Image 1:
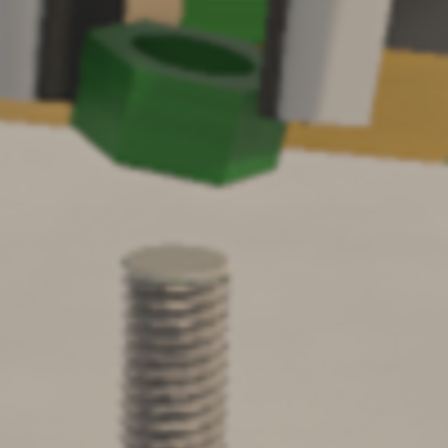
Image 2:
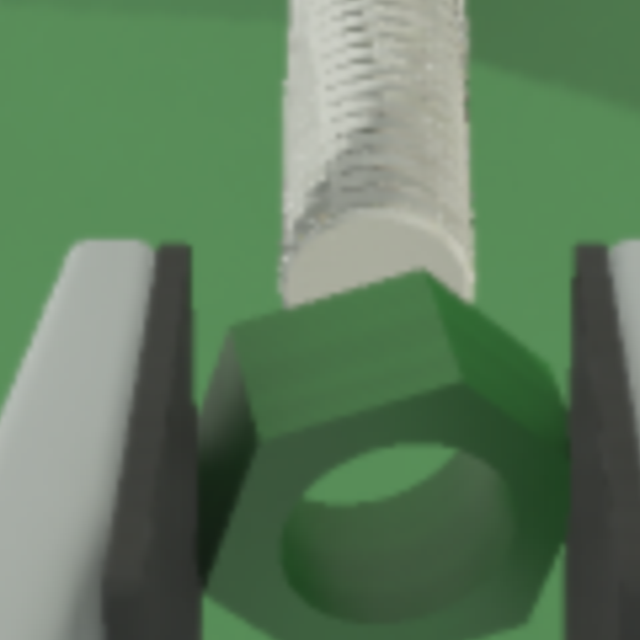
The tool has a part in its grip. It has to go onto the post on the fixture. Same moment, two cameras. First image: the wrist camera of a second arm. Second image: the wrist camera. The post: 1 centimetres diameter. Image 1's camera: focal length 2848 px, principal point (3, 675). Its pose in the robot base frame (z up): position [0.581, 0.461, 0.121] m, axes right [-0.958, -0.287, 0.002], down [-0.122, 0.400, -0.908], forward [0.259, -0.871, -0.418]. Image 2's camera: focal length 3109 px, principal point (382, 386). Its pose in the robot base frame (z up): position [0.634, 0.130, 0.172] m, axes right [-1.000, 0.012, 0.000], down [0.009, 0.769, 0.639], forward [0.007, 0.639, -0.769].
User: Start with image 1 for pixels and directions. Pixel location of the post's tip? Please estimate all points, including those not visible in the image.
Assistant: (176, 259)
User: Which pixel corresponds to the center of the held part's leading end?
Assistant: (171, 149)
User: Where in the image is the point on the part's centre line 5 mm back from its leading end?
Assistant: (184, 94)
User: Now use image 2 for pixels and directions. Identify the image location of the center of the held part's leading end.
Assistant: (362, 416)
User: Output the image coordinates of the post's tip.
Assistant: (376, 291)
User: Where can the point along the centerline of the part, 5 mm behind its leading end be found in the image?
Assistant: (383, 486)
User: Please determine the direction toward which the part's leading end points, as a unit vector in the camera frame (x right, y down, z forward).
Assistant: [-0.20, -0.63, 0.75]
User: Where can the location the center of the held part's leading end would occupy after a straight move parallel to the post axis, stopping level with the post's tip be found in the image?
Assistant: (363, 291)
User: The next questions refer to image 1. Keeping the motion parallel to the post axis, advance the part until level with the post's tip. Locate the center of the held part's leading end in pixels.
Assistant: (168, 258)
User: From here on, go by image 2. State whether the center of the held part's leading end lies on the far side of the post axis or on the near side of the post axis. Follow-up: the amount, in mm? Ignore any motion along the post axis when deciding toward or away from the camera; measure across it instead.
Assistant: 0.0 mm
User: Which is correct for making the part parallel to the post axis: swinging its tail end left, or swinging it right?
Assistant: left
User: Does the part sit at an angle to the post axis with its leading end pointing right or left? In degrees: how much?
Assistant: left, 11°
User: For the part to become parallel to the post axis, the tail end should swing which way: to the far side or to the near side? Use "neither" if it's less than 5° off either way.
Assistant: neither
